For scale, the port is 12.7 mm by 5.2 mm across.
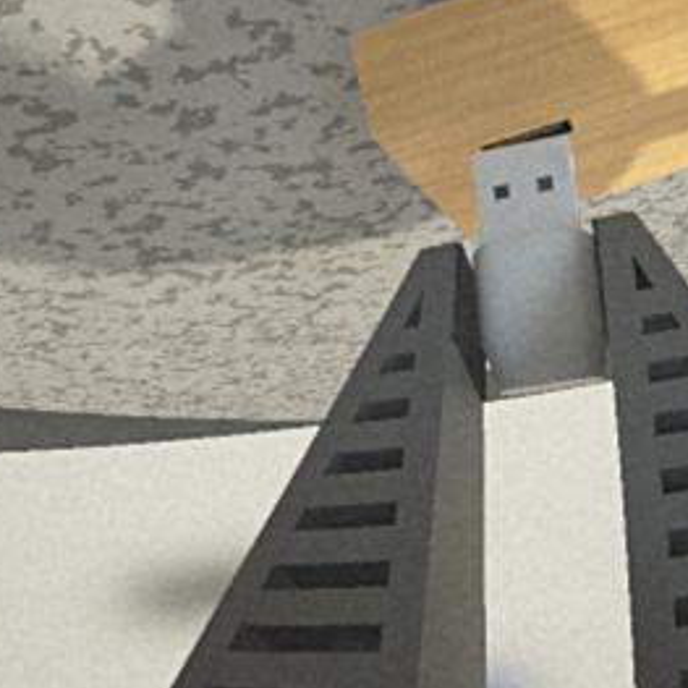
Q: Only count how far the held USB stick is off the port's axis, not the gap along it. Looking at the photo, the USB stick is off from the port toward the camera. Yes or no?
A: Yes

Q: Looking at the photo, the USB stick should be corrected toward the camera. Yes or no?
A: No

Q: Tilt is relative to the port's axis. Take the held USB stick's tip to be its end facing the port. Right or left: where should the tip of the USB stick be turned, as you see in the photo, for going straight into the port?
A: left

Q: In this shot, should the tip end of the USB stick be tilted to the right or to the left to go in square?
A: It should be tilted to the left.

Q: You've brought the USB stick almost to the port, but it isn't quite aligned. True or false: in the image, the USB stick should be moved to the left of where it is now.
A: False

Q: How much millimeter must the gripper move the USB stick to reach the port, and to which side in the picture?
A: 1.3 mm to the right

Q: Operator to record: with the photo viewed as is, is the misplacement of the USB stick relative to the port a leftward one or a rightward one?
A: Leftward
